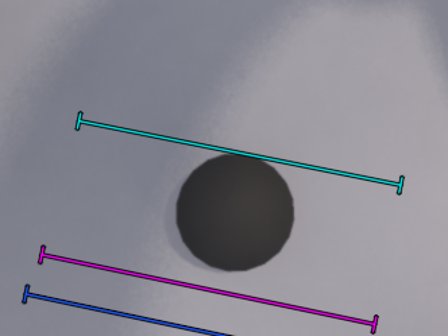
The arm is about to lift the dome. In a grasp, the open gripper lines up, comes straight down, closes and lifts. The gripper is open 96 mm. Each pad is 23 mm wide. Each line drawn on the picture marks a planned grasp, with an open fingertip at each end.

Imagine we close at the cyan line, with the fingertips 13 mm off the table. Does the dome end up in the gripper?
No
